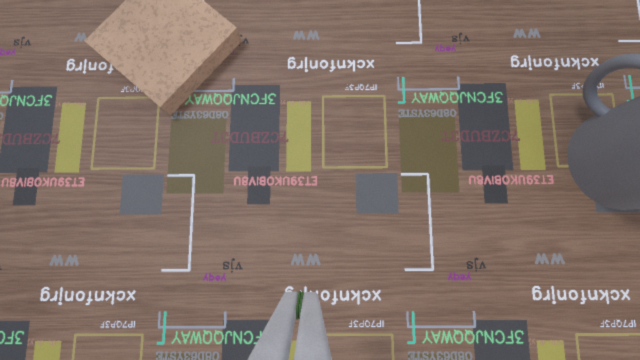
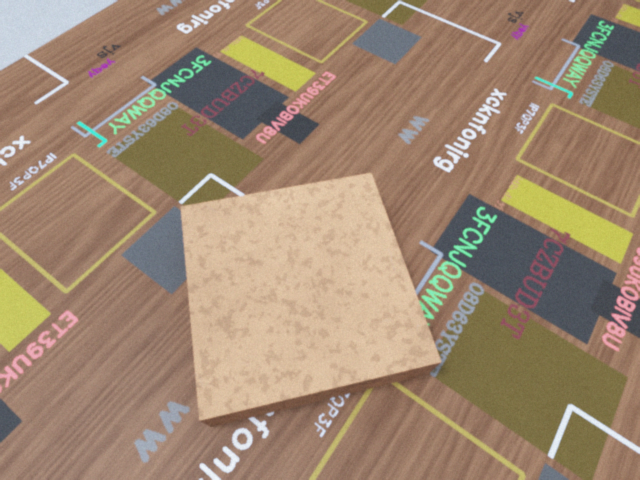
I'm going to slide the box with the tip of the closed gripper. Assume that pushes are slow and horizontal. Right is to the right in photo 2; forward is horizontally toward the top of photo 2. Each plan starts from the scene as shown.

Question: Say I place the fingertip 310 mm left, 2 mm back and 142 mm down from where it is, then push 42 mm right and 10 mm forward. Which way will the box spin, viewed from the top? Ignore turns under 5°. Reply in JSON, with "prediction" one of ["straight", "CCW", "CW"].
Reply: {"prediction": "straight"}

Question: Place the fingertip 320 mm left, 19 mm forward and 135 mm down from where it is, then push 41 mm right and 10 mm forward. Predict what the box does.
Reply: It slides, and turns clockwise by about 15° (seen from above).

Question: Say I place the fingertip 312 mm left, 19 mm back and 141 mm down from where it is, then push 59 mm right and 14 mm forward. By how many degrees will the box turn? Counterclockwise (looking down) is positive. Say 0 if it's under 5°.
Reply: 19

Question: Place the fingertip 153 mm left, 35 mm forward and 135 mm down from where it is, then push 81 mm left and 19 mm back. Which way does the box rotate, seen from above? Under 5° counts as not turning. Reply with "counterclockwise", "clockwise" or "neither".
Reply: neither

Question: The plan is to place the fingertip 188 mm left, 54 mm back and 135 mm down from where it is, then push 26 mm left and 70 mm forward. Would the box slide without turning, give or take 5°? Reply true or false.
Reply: false

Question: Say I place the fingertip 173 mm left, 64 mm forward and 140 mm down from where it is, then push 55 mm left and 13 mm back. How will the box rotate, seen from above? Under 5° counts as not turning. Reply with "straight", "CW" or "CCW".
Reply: CCW

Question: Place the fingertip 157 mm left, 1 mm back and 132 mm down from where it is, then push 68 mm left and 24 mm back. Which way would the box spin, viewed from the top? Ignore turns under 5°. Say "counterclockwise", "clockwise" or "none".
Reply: clockwise

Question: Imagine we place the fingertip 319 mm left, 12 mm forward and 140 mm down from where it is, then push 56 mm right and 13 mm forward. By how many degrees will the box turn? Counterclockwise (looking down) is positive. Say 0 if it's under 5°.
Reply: -18

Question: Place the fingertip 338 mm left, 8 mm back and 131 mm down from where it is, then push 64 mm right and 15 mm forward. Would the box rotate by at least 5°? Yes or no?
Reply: No

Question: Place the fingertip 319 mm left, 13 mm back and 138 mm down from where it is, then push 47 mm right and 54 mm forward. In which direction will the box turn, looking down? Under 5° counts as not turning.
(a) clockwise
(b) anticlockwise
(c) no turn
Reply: a
